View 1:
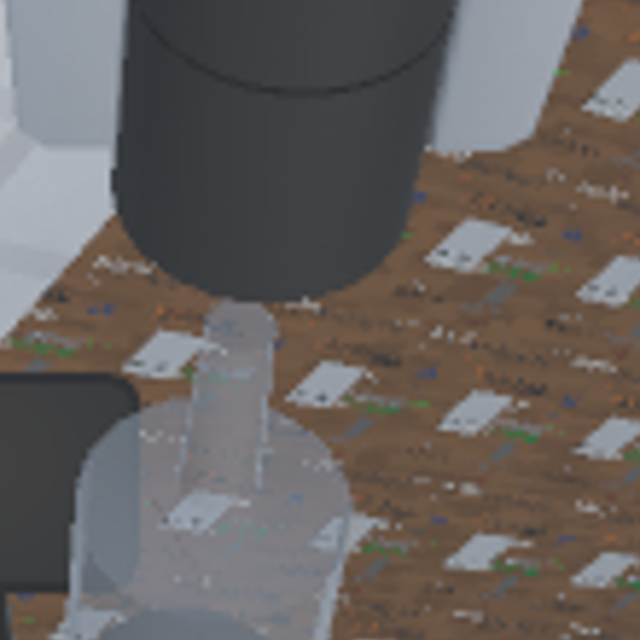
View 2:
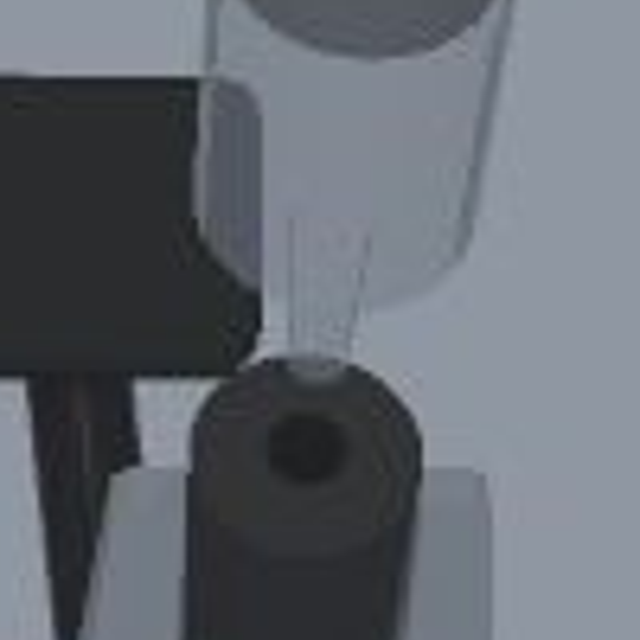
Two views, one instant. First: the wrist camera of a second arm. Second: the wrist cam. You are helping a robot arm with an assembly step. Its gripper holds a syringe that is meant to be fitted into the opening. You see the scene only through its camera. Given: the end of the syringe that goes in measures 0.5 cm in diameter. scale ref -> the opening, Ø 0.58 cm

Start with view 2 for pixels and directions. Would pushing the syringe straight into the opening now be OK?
Yes. It's lined up and straight, so guide it straight in.
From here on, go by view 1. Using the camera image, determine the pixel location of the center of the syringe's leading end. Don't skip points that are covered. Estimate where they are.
(240, 325)
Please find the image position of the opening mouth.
(260, 191)
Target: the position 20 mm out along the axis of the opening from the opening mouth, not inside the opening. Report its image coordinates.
(227, 418)
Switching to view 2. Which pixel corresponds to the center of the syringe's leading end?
(317, 358)
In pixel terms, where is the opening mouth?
(306, 449)
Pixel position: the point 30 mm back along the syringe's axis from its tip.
(350, 72)
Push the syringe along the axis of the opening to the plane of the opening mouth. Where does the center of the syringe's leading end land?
(306, 449)
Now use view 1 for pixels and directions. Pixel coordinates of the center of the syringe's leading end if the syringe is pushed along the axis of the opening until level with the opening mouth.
(260, 191)
